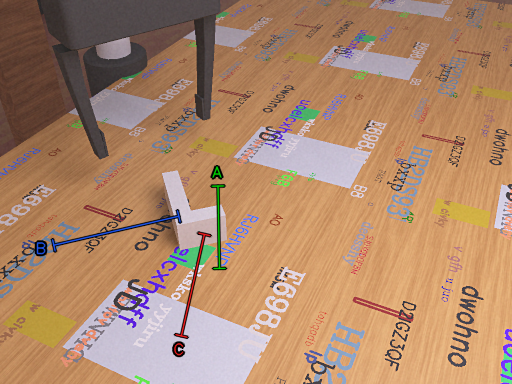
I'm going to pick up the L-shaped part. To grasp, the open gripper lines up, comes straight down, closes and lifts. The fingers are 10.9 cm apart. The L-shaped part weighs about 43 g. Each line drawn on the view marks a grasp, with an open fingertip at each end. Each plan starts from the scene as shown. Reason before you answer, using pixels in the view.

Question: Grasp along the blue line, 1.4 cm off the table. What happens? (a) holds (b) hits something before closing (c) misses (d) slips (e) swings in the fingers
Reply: Open fingertips: [53, 245] and [178, 216]
Way in: a finger hits the L-shaped part at [177, 198].
Answer: b

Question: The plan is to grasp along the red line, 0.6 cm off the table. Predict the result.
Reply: Open fingertips: [181, 335] and [204, 234]
Way in: a finger hits the L-shaped part at [195, 213].
Answer: A finger hits the L-shaped part on the way in.
